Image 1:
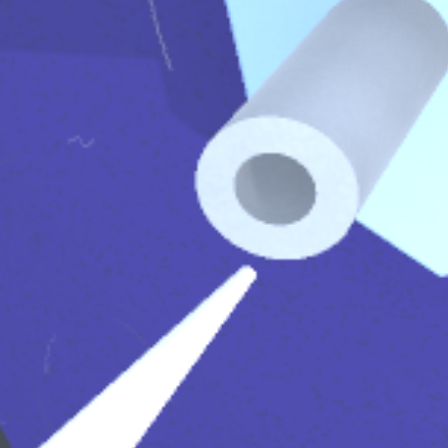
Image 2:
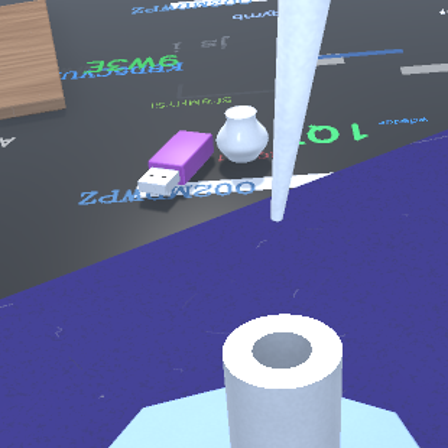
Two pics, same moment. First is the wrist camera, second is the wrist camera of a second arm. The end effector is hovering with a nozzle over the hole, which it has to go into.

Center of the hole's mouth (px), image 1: (274, 189)
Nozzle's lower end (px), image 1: (248, 273)
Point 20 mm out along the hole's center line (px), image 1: (223, 255)
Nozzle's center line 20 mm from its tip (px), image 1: (161, 369)
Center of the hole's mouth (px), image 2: (281, 349)
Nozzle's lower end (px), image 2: (276, 217)
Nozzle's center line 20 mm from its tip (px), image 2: (291, 99)
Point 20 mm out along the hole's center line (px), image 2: (278, 246)
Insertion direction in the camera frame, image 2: [0.10, 0.75, 0.65]
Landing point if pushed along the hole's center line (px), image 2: (280, 336)
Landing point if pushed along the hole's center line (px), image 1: (304, 194)
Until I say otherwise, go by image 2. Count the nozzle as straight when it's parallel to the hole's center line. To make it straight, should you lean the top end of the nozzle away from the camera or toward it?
away
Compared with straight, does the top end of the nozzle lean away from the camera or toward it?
toward
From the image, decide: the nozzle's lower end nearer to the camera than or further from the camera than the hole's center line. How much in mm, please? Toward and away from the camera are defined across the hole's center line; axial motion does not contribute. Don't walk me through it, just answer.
Further, 3.6 mm
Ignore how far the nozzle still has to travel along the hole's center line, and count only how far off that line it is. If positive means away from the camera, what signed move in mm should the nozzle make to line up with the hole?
-3.6 mm
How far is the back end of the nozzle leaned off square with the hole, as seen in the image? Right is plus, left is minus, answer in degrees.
7°
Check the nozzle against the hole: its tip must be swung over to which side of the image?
Right
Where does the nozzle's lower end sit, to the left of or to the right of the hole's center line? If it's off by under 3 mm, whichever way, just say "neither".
neither
